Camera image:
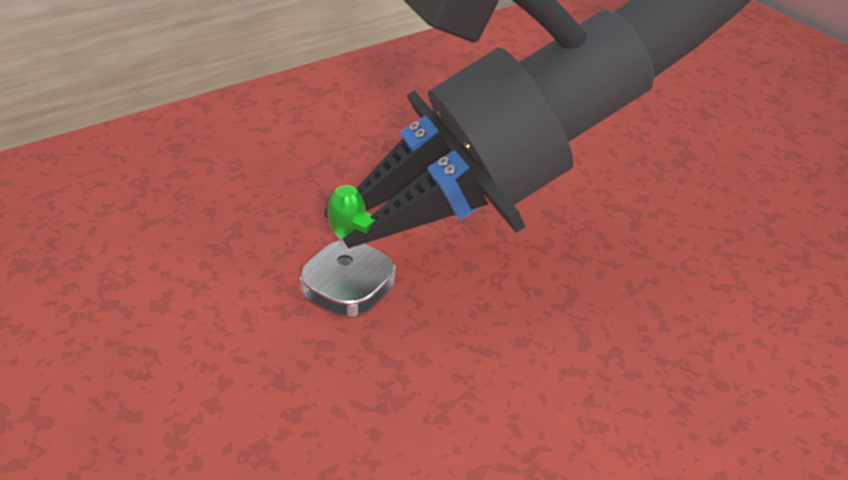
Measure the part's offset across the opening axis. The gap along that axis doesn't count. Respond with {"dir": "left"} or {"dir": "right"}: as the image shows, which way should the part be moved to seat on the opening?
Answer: {"dir": "left"}
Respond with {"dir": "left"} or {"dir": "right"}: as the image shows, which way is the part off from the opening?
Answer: {"dir": "right"}
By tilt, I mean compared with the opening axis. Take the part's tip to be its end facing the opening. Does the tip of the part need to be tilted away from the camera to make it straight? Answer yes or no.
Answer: yes
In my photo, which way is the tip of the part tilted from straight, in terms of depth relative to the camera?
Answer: Toward the camera
